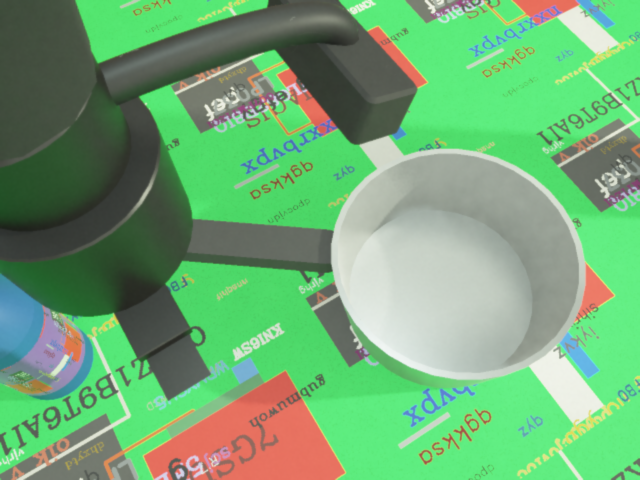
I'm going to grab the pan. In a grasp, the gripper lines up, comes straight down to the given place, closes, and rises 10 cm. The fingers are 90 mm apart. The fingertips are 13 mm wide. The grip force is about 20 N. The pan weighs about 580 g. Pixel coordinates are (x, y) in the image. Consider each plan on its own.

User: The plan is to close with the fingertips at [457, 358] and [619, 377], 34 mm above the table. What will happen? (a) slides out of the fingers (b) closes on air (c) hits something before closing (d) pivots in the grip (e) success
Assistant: d

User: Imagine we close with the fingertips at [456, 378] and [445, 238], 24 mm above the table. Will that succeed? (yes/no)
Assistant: no
